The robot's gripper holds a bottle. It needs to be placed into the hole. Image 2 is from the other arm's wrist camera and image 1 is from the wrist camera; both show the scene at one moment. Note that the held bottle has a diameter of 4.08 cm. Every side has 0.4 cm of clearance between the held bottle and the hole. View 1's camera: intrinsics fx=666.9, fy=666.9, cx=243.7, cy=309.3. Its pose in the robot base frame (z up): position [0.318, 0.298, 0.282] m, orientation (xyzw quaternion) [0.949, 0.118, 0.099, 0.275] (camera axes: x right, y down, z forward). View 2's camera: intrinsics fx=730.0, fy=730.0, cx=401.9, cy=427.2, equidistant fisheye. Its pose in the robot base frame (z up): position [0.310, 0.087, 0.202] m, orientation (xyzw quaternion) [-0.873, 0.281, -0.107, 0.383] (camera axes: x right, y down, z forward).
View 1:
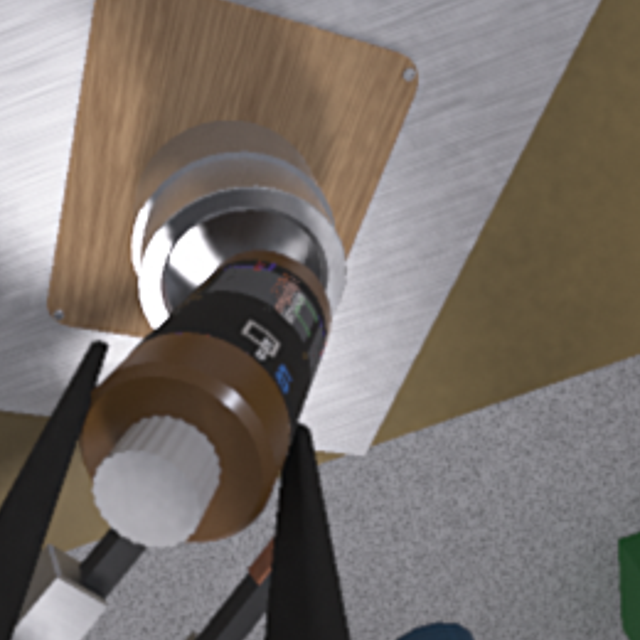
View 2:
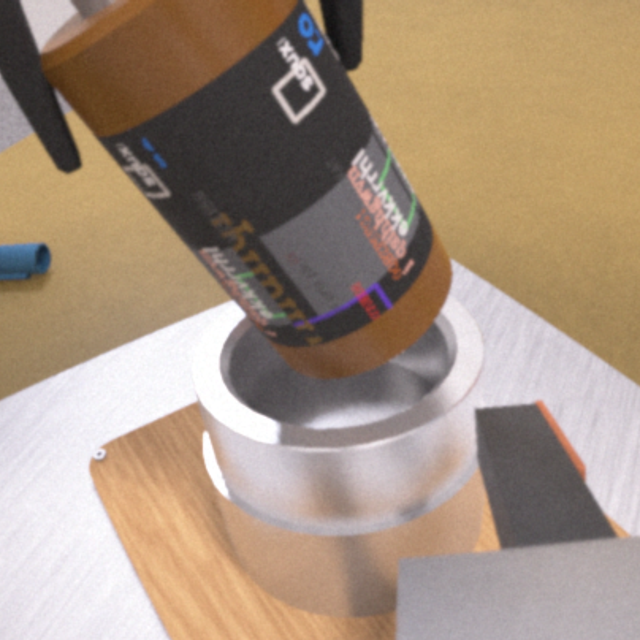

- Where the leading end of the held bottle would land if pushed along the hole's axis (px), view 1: [260, 297]
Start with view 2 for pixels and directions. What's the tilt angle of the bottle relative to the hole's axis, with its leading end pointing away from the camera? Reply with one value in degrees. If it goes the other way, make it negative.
+8
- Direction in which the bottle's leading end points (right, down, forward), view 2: [0.42, 0.54, 0.73]
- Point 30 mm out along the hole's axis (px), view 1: [258, 341]
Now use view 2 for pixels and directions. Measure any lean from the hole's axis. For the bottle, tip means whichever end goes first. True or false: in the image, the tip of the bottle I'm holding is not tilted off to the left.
True
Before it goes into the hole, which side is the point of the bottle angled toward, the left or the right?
It's angled toward the right.
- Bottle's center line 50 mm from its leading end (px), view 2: [237, 121]
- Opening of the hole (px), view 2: [336, 345]
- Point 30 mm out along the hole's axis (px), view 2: [324, 223]
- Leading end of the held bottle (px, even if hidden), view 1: [265, 313]
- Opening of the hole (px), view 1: [244, 284]
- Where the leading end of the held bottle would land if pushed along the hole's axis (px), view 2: [368, 342]
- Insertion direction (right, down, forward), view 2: [0.03, 0.73, 0.68]
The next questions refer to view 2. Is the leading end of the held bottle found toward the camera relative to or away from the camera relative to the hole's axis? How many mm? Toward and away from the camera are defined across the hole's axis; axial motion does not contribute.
0 mm
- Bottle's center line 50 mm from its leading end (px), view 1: [217, 388]
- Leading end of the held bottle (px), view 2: [366, 306]
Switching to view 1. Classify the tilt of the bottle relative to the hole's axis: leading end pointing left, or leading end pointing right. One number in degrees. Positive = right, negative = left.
+19
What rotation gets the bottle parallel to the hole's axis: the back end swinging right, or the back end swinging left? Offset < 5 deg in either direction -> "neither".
Right
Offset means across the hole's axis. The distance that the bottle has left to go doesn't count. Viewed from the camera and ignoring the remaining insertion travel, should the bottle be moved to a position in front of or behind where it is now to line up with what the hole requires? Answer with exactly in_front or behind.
in_front
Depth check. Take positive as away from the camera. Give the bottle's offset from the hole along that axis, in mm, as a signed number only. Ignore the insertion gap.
+6
